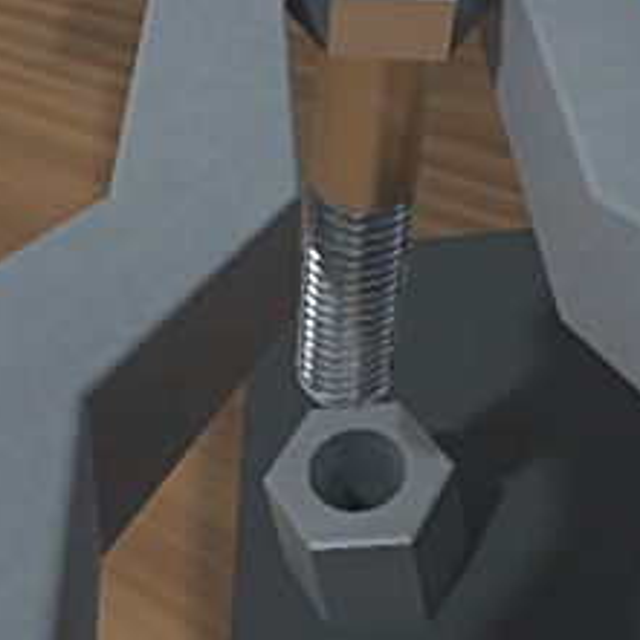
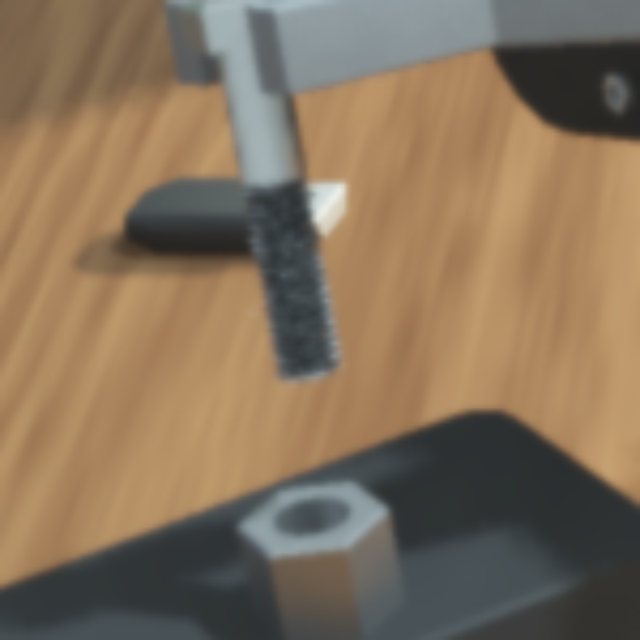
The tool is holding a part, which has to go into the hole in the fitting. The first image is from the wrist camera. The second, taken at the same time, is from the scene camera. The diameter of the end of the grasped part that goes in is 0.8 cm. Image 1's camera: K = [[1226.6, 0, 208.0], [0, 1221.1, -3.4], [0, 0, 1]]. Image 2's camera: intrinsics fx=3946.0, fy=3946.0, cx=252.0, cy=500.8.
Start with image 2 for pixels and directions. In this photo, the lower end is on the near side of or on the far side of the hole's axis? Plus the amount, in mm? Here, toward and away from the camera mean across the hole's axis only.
2.4 mm to the far side

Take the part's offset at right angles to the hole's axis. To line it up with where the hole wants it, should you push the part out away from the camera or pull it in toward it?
Pull in

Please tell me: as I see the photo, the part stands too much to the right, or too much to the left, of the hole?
Too much to the right

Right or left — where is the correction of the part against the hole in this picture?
Left

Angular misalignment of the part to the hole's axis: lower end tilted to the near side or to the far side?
near side

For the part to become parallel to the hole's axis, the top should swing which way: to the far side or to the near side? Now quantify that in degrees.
13.3 degrees to the near side
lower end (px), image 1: (343, 371)
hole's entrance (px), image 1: (357, 469)
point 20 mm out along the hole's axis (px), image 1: (322, 313)
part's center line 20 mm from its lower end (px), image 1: (361, 201)
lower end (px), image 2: (309, 373)
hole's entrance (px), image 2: (311, 516)
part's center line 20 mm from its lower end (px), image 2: (278, 202)
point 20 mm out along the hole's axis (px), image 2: (281, 362)
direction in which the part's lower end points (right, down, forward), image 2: [0.18, 0.95, 0.24]
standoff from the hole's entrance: 16.8 mm
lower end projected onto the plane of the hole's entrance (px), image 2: (334, 502)
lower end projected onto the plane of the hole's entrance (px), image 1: (371, 501)

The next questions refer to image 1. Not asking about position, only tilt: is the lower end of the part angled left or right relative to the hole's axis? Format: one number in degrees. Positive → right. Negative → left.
-11.3

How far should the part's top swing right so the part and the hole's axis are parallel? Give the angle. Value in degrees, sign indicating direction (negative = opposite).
-11.3
